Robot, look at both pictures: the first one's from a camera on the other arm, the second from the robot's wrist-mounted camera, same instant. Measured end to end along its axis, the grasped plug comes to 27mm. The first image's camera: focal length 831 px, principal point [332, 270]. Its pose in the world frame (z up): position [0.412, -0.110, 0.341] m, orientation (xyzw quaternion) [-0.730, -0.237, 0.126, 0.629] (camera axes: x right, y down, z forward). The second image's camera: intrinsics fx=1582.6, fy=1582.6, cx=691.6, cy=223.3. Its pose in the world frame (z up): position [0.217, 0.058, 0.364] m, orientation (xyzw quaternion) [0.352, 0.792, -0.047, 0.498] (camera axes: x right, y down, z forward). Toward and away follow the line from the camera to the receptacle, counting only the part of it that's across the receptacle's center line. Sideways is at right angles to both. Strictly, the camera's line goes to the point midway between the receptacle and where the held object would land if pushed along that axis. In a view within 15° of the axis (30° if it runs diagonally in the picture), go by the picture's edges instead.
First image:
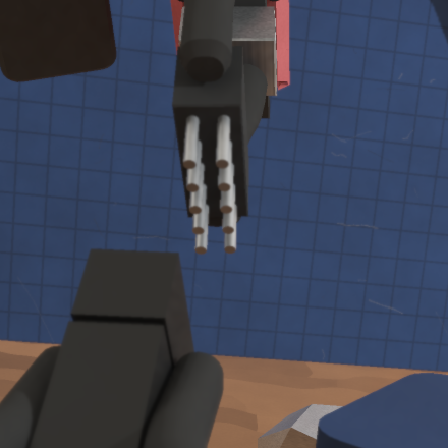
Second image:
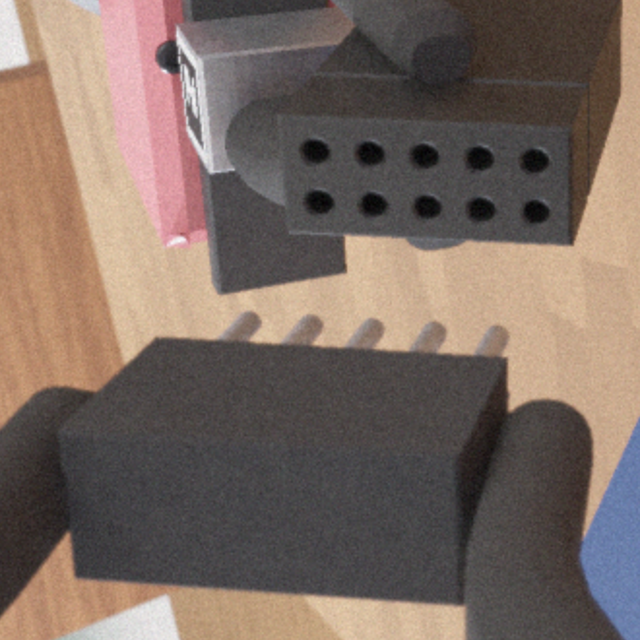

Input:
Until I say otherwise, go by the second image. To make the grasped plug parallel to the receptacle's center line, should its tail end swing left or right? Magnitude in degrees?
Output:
right, 4°
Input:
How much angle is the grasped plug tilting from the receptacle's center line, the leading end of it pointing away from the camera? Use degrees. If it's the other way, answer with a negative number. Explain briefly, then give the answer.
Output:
If it were straight, the grasped plug would be seen about 32° from end-on
It's seen about 28° from end-on
Its tail end leans 32 - 28 = 4° toward the camera, so its leading end points away from the camera
Answer: +4
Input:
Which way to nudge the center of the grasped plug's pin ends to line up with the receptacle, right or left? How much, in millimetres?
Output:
left, 3.2 mm
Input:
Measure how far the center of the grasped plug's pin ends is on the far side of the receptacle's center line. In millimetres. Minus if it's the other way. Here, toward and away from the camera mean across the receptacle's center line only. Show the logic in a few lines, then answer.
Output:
The second image: leading end at [374, 358], receptacle at [426, 182]
The first image: leading end at [211, 209], receptacle at [148, 311]
Let g be the gap along the axis, d the offset away from the second image's camera, and s the offset to the right in the second image
s ≈ 3.2 mm
In the second image it looks 14.4 mm out along the axis: 0.43 g + 0.9 d - 0.02 s = 14.4
In the first image it looks 18.5 mm out along the axis: 0.8 g + 0.41 d - 0.44 s = 18.5
Solving: g = 22.0 mm, d = 5.5 mm
Answer: +5.5
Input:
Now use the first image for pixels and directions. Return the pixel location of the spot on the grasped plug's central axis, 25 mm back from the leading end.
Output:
[215, 111]
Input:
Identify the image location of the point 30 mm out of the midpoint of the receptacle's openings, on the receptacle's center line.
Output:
[179, 174]
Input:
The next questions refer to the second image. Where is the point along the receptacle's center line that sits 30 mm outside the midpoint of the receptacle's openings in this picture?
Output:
[340, 334]
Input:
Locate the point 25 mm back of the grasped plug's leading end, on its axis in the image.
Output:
[270, 506]
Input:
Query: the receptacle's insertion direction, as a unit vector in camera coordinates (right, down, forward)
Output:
[0.06, -0.40, 0.91]
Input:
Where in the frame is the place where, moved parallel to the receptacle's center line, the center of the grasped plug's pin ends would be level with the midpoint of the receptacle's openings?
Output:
[431, 245]
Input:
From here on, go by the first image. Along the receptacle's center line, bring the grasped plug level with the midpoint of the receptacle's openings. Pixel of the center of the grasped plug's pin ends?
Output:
[191, 314]
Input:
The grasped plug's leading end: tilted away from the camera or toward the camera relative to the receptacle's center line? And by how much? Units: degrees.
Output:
0°
